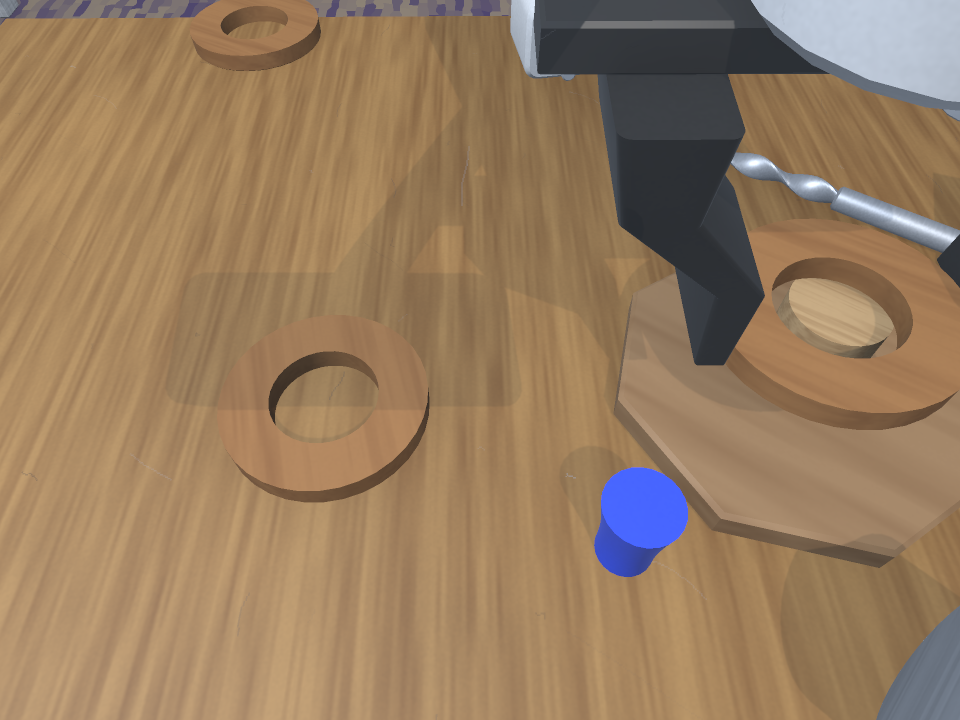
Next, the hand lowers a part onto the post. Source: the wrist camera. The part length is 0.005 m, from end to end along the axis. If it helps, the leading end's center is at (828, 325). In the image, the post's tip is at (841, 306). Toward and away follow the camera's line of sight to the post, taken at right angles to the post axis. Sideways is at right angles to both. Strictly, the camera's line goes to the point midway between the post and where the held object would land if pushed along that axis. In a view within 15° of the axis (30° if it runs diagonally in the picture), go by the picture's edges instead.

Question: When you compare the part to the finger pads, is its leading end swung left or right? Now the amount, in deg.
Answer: Right, 2°
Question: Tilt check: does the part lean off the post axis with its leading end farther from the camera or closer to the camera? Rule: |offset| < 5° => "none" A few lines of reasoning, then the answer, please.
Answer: If it were straight, the part would be seen about 47° from end-on
It's seen about 45° from end-on
Its top leans 47 - 45 = 2° closer to the camera, so its leading end points farther from the camera
Answer: none
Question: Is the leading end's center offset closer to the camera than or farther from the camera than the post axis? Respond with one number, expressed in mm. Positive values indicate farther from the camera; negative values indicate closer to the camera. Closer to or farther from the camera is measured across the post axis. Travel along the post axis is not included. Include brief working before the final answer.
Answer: Leading end at (828, 325), post at (841, 306)
Gap along the axis ≈ 0.9 mm
Pushed straight on, it lands at (826, 328)
Its miss has a component of 26.9 px closer to the camera
Scale that way ≈ 3.93 px/mm
Offset = 26.9 / 3.93 = 6.8 mm
Answer: -6.8
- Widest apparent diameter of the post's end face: 110 px
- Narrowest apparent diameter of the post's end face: 70 px
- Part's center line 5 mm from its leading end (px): (839, 306)
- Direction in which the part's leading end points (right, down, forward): [0.03, 0.59, 0.81]
